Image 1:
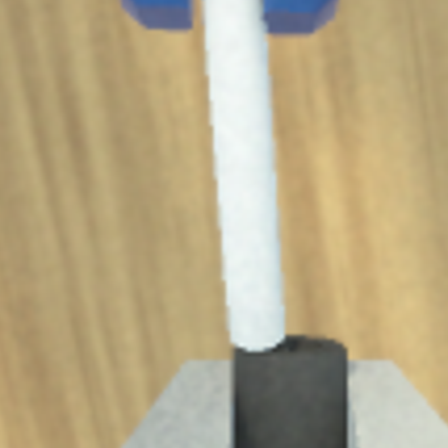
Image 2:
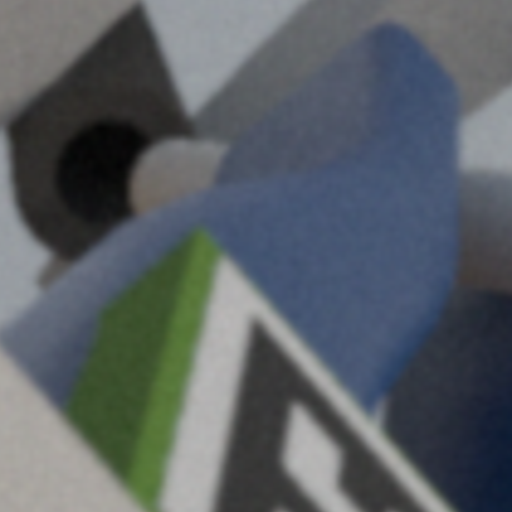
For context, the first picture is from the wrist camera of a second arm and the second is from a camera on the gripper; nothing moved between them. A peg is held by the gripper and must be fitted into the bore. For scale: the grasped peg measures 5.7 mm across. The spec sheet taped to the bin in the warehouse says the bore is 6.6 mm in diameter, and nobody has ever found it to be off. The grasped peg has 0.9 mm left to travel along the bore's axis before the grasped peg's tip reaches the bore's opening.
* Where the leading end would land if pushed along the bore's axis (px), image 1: (257, 348)
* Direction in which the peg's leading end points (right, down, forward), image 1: [0.06, 0.88, 0.47]
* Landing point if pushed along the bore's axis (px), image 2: (169, 183)
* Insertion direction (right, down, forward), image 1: [0.00, 0.99, 0.15]
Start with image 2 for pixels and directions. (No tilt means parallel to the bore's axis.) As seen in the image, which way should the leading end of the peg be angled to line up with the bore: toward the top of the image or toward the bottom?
top
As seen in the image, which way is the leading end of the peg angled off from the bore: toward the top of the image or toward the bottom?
bottom
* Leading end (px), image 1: (257, 340)
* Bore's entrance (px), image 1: (289, 344)
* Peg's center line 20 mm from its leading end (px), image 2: (298, 203)
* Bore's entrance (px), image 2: (106, 171)
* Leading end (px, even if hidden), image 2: (170, 187)
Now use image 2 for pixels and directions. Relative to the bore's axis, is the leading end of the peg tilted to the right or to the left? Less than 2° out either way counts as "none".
Left
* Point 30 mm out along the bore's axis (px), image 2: (141, 310)
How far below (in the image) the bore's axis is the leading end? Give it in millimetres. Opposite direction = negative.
1
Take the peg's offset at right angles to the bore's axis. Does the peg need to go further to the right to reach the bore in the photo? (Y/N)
N
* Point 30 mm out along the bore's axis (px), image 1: (290, 54)
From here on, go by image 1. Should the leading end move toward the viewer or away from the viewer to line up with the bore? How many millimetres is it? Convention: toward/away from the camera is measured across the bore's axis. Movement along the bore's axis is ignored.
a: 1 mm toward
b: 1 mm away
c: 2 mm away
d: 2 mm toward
c
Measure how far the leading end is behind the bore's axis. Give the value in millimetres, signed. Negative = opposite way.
-2
